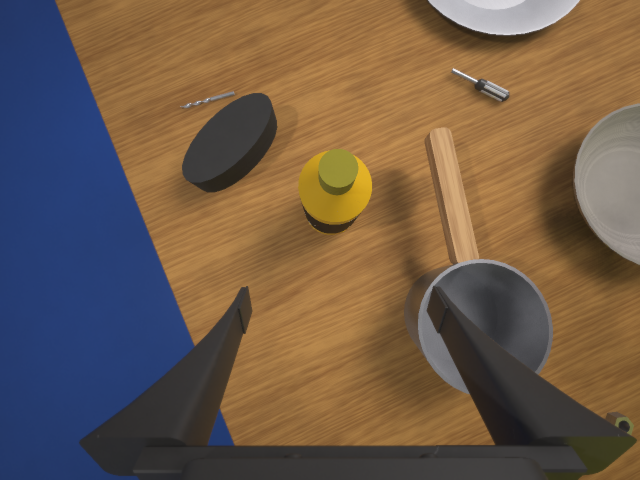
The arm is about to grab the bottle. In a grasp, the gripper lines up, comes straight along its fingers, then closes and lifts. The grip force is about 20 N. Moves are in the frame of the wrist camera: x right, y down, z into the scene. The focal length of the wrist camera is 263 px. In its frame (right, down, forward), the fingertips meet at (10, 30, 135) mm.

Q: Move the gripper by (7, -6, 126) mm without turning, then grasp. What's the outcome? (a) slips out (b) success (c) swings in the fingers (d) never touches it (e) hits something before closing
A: d
